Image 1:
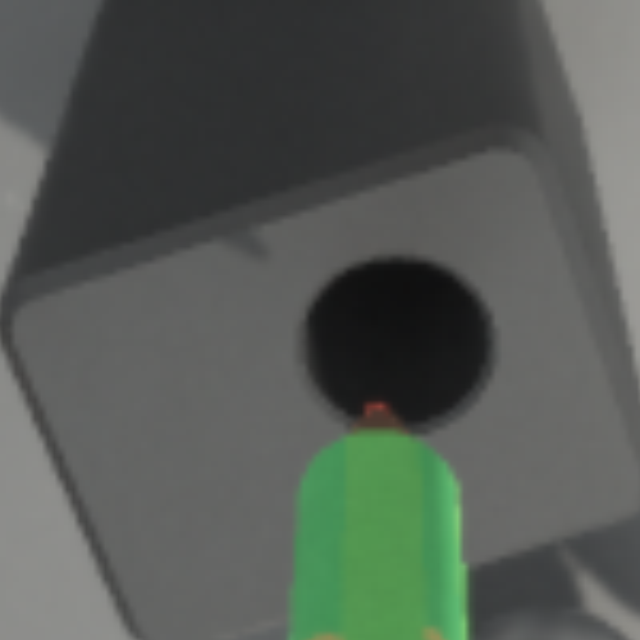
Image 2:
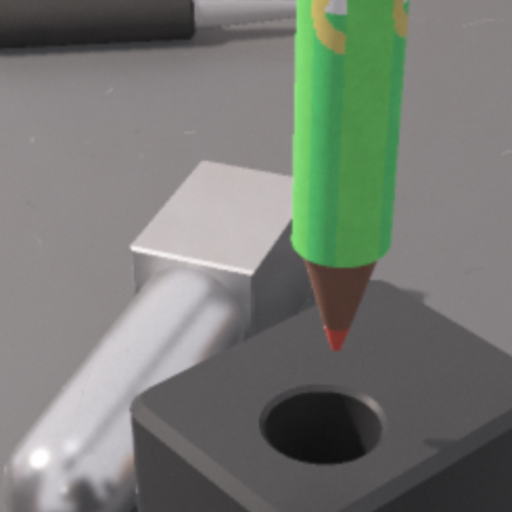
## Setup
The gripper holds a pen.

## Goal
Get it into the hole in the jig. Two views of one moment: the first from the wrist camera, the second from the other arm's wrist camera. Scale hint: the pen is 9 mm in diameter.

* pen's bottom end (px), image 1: (378, 408)
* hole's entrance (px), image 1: (395, 346)
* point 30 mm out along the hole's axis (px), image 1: (399, 585)
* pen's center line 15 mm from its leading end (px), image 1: (378, 529)
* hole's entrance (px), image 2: (323, 423)
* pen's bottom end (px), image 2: (336, 348)
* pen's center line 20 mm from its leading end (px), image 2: (345, 160)
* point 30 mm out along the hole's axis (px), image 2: (334, 150)
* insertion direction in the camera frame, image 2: [0.02, 0.74, 0.67]
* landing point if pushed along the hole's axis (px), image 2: (332, 420)
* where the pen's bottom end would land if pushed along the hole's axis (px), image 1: (378, 347)
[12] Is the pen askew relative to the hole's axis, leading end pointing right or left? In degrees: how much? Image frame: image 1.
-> 0°
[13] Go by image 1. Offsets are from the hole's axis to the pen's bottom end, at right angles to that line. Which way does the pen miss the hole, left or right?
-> left
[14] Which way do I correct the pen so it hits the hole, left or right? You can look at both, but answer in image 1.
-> right
